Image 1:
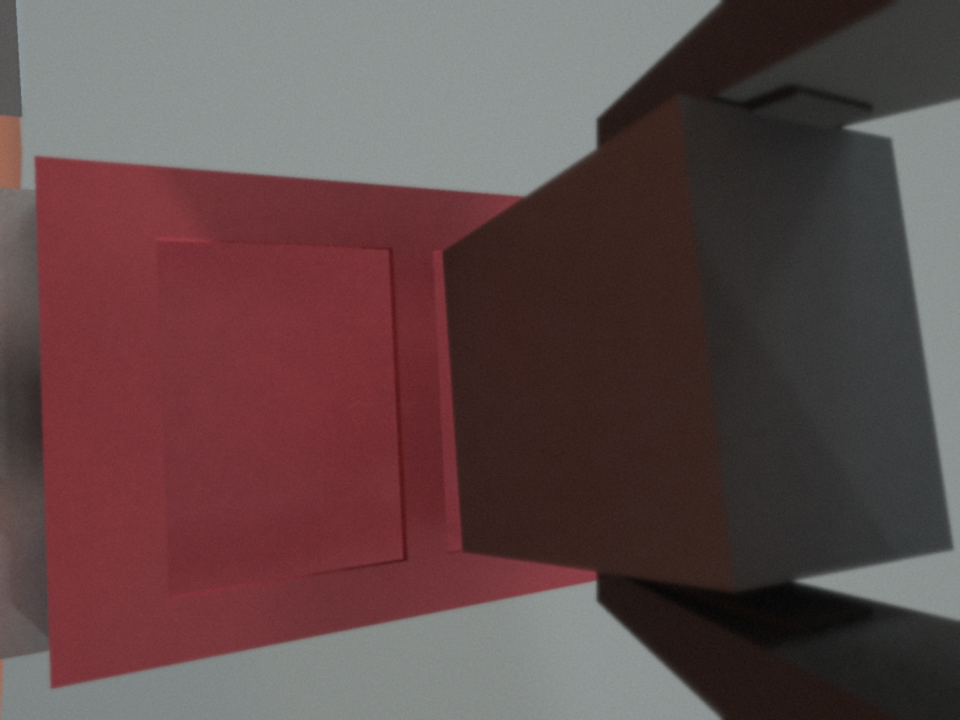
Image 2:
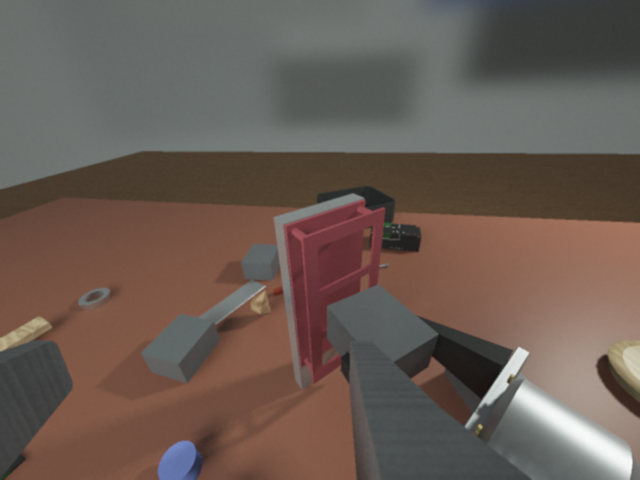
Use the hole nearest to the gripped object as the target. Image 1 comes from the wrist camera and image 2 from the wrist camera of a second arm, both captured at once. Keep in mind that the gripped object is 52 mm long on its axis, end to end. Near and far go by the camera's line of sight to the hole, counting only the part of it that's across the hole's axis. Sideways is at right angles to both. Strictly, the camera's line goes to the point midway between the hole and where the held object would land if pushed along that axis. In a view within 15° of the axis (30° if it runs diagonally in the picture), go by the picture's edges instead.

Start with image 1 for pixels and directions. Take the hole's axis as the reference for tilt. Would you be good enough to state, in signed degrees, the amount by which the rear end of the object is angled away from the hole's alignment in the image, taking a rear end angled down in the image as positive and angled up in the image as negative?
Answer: -6°
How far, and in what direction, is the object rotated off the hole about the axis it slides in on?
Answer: 2 degrees clockwise
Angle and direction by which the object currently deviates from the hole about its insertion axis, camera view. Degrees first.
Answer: 2° clockwise
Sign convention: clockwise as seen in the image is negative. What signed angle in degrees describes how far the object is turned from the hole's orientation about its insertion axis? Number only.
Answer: -2
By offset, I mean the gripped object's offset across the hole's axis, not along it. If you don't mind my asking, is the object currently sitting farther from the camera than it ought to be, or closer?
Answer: closer
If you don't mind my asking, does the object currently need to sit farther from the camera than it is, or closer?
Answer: farther
